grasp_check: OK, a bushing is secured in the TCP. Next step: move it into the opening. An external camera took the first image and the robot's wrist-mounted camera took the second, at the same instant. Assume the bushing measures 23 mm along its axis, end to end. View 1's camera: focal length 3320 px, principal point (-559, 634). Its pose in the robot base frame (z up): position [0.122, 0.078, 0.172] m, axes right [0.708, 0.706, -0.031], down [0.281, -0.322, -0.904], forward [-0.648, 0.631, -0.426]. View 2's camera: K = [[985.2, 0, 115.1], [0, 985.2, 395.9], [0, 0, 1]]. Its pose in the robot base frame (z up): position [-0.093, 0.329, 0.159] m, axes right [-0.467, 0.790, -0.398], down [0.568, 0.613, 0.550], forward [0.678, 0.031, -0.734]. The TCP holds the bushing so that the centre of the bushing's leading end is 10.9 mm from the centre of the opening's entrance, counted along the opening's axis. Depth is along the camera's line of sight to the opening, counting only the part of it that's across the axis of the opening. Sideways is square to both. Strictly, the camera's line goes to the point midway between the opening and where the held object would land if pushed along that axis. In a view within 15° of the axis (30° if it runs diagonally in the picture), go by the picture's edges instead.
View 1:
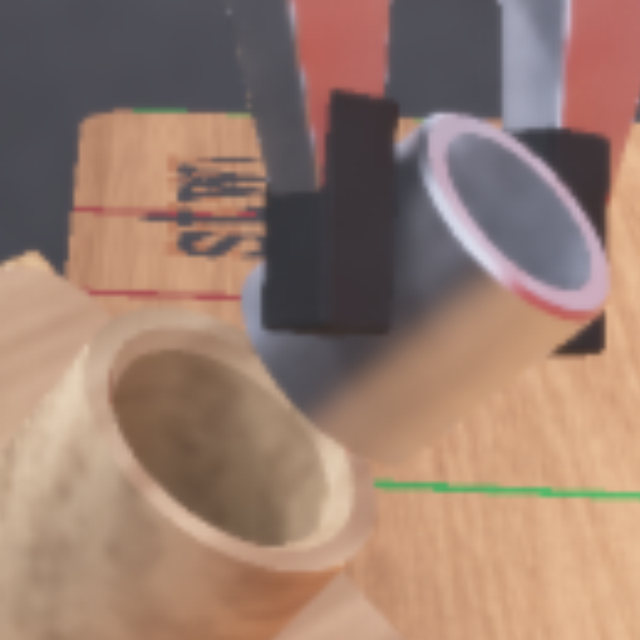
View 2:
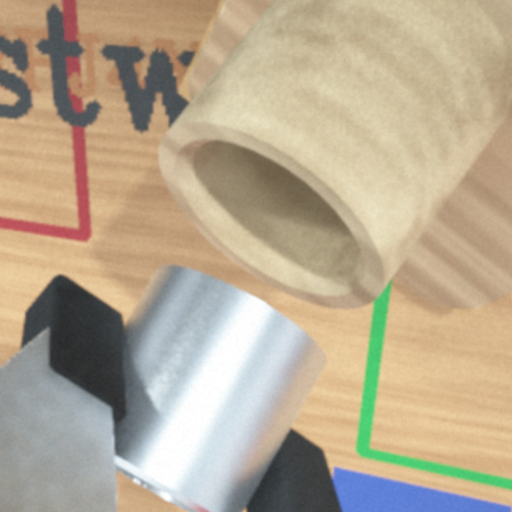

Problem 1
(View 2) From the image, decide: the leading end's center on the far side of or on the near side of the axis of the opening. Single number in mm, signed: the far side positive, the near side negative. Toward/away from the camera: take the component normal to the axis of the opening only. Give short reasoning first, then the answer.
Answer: View 2: leading end at (240, 317), opening at (266, 221)
View 1: leading end at (335, 362), opening at (231, 436)
Let g be the gap along the axis, d the offset away from view 2's camera, and s the offset to the right in view 2
s ≈ 4.4 mm
In view 2 it looks 10.7 mm out along the axis: 0.9 g + 0.43 d - 0.01 s = 10.7
In view 1 it looks 2.6 mm across the axis (right is positive): 0.99 d + 0.16 s = 2.6
Solving: g = 11.0 mm, d = 1.9 mm
=> +1.9

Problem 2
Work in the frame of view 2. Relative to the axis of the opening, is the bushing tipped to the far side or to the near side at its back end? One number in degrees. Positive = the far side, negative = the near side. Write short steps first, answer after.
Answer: If it were straight, the bushing would be seen about 70° from end-on
It's seen about 77° from end-on
Its back end leans 77 - 70 = 7° to the far side, so its leading end points to the near side
=> +7

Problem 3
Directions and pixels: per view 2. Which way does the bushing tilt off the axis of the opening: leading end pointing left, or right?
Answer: Left

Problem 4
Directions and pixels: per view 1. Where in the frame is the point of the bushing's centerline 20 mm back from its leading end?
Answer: (495, 231)

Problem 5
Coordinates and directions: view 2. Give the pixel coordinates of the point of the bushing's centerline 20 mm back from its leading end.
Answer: (156, 462)

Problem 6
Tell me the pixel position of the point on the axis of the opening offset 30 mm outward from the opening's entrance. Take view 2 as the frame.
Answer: (117, 417)

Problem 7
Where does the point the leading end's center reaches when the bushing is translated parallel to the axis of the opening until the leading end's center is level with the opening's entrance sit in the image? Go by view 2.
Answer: (291, 249)

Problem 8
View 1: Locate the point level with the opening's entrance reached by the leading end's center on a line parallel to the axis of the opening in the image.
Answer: (269, 435)

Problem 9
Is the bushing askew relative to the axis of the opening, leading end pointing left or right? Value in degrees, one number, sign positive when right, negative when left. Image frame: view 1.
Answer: -8

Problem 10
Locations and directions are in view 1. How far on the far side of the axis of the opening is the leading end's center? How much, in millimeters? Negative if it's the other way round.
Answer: +4.1
